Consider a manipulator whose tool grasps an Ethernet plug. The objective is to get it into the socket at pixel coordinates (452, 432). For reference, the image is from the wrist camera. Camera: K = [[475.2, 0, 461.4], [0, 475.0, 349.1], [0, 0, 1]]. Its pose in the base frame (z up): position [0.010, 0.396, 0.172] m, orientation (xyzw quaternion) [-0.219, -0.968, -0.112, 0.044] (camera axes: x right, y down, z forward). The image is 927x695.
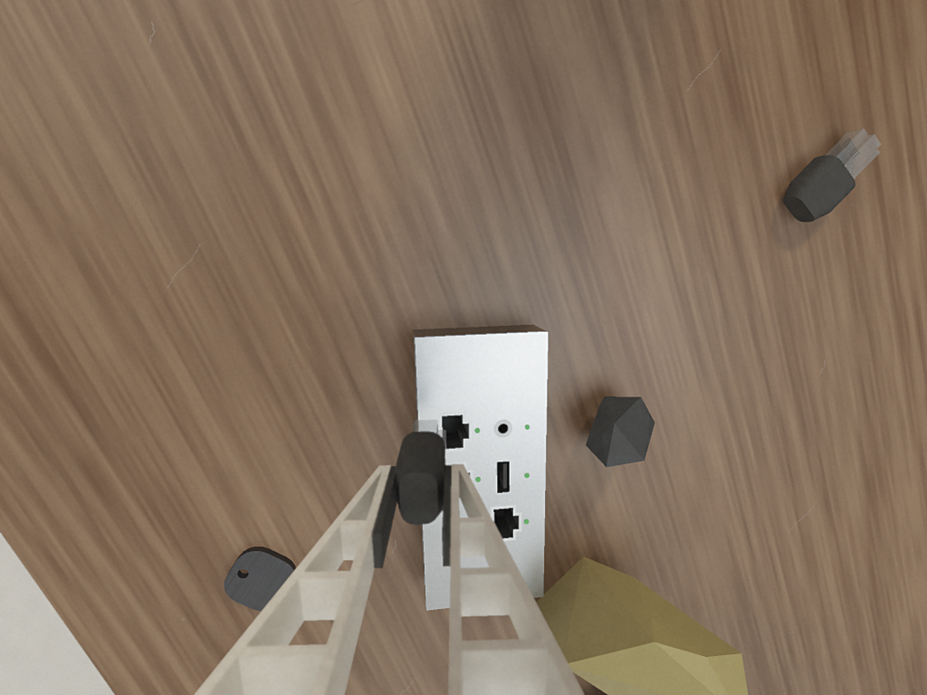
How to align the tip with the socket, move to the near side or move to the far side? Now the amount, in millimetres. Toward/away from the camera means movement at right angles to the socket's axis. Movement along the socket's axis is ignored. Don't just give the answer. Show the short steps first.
Tip at x=427, y=437, socket at x=452, y=432
Gap along the axis ≈ 22.6 mm
Pushed straight in, it lands at x=422, y=412
Its miss has a component of 26.2 px to the near side
Scale that way ≈ 2.74 px/mm
Offset = 26.2 / 2.74 = 9.6 mm
=> far side, 9.6 mm

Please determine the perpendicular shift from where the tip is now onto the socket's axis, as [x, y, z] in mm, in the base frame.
[-6.1, 11.1, 0.0]

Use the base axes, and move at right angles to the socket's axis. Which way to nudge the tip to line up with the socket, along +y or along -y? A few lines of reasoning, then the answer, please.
Move right ≈ 8.3 mm, along [-0.98, 0.21, 0.00]
Move to the far side ≈ 9.6 mm, along [0.21, 0.98, 0.00]
y: 8.3 × 0.21 + 9.6 × 0.98 = 11.2 mm
=> +y

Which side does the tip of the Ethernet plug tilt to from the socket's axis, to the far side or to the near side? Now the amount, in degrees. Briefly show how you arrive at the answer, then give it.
Tip at x=427, y=437
30 mm back along its center line: x=419, y=490
If it were straight, that would be at x=435, y=486
The difference has a component of 0.6 px to the far side
At about 3.91 px/mm, that's 0.6 / 3.91 = 0.2 mm
Its tail end leans asin(0.2 / 30) = 0° that way
=> 0°

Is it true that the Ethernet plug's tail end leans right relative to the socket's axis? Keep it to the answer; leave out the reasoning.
no

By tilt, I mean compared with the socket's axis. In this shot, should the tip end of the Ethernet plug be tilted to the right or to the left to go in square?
It should be tilted to the left.

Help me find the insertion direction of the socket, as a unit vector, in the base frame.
[0.00, 0.00, -1.00]

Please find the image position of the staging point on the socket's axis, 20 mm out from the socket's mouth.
x=460, y=456

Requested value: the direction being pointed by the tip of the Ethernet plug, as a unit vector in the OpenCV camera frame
[-0.01, -0.23, 0.97]
